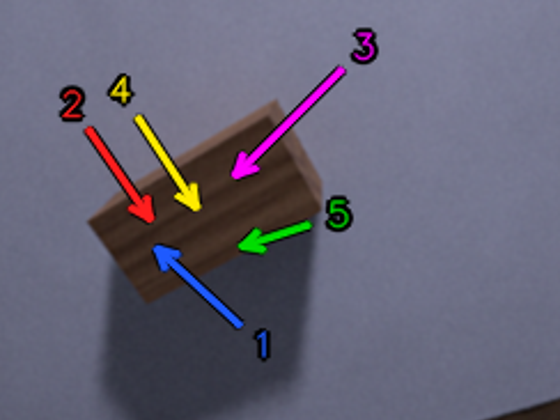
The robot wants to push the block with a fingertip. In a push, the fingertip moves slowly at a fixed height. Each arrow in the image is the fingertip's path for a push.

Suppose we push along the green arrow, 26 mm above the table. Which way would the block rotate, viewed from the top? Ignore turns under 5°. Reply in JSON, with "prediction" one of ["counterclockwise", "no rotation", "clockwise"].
{"prediction": "no rotation"}
